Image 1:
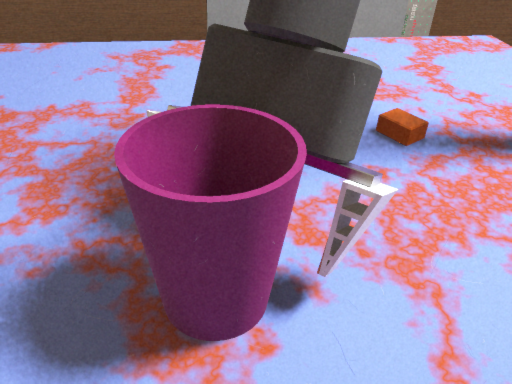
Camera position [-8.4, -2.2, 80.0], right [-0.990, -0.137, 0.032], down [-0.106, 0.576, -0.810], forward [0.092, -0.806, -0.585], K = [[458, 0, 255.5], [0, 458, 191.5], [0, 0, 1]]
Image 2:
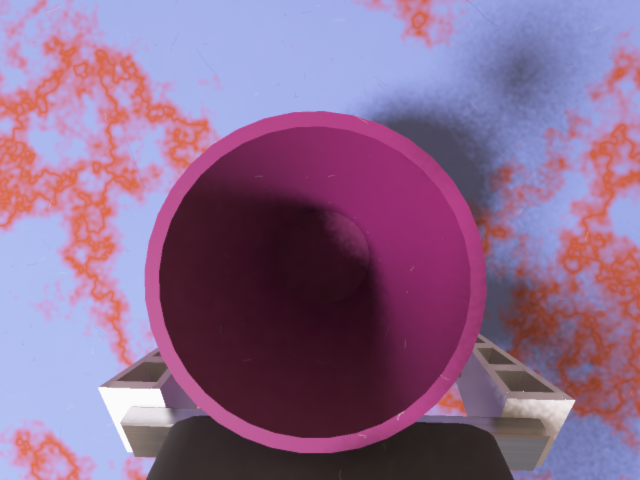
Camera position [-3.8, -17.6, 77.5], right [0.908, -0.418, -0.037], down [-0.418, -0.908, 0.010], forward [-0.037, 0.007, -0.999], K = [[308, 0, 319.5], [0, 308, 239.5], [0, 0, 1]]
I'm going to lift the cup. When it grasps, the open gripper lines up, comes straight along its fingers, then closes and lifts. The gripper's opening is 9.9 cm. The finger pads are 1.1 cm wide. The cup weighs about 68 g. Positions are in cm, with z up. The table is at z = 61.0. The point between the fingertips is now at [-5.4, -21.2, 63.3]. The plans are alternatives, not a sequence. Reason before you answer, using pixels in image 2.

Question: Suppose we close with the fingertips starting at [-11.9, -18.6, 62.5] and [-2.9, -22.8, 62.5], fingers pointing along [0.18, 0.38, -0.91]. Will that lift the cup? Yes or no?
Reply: Open fingertips: [190, 323] and [391, 327]
Their height above the table: 1.5 cm
Way in: clear.
The fingers overlap it by 0.6 cm from their tips.
They only catch its edge, so the first finger pushes it aside.
Answer: No

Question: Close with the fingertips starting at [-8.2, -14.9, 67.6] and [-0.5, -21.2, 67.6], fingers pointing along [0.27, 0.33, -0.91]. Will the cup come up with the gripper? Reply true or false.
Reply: Open fingertips: [173, 217] and [471, 297]
Their height above the table: 6.6 cm
Way in: clear.
The fingers overlap it by 3.4 cm from their tips.
Width at the pads: 7.6 cm
Once gripped, the pads press on it about 5° from head-on.
Weight: about 68 g
Center of mass: [319, 264]
The pads can hold that.
Answer: true
